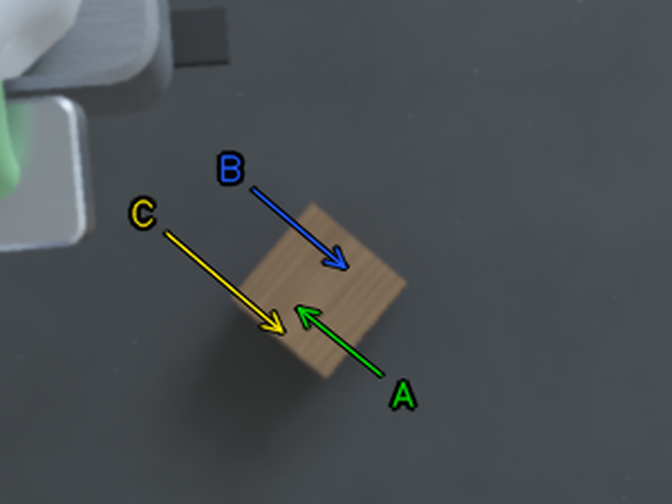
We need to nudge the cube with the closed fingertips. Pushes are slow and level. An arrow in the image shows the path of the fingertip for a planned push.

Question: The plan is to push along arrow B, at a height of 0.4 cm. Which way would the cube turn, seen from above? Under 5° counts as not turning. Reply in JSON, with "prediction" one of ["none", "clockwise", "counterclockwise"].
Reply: {"prediction": "clockwise"}
